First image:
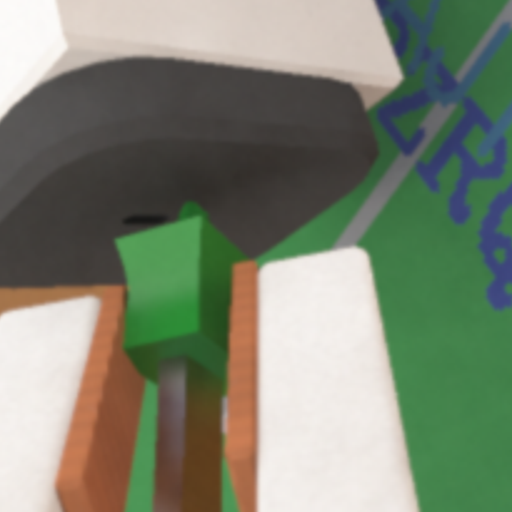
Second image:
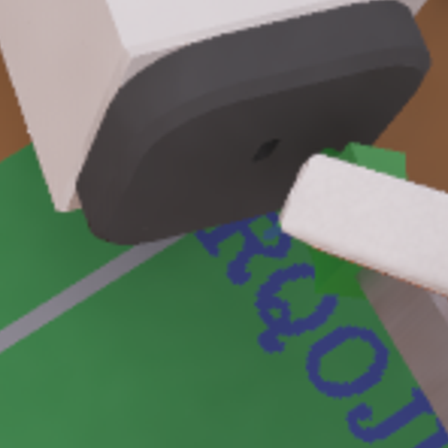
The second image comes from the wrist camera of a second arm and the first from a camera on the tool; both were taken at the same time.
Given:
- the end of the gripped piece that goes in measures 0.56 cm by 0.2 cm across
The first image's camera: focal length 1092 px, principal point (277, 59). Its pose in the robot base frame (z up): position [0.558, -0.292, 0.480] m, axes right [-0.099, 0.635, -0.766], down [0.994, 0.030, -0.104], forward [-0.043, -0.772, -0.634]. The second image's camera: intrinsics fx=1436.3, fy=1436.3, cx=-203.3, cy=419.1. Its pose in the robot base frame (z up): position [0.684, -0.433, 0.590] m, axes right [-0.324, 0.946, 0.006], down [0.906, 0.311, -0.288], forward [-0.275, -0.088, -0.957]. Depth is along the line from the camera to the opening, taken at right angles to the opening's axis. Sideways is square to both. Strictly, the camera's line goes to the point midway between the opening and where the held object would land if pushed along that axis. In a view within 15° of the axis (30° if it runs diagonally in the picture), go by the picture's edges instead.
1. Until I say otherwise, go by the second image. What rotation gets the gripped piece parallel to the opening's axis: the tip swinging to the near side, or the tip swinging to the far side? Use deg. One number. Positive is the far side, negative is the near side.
-16

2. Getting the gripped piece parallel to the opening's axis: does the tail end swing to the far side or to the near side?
Far side

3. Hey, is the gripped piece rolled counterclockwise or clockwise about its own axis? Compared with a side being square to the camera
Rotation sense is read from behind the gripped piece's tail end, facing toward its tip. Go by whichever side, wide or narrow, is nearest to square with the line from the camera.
Counterclockwise

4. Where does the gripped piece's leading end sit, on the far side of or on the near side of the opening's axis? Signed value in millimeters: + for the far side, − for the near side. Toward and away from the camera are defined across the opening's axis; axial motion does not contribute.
4.8

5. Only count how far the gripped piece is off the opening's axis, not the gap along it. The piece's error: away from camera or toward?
Away from the camera.

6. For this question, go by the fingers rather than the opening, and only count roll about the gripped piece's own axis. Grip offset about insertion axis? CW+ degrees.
-17°

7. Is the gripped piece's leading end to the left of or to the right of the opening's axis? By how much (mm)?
Right, 6.3 mm

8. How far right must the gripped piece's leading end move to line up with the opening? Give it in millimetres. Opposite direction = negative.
-6.3

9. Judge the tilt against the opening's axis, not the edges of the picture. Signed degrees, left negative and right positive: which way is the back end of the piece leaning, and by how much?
+7°

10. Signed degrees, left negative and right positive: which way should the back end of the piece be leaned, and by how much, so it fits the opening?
-7°

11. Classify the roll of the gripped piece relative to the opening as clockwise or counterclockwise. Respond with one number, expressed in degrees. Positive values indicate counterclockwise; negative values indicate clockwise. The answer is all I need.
-28

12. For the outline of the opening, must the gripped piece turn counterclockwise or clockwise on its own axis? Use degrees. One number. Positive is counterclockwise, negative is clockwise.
28
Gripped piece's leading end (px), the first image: (196, 210)
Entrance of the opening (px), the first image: (146, 219)
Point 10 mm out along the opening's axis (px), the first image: (165, 299)
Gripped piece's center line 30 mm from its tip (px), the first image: (189, 478)
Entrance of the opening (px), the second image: (265, 150)
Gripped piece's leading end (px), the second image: (320, 157)
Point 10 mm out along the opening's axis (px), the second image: (290, 213)
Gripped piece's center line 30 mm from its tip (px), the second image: (420, 320)
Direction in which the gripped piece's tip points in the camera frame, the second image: [-0.23, -0.80, 0.55]
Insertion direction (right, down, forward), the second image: [-0.25, -0.93, 0.28]
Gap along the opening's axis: 2.4 mm
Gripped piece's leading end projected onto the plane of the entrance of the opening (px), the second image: (314, 142)
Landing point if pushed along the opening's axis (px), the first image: (191, 190)

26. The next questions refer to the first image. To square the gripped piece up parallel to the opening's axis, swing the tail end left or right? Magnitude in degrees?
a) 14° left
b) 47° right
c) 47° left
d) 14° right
d

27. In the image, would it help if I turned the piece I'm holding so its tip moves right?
No
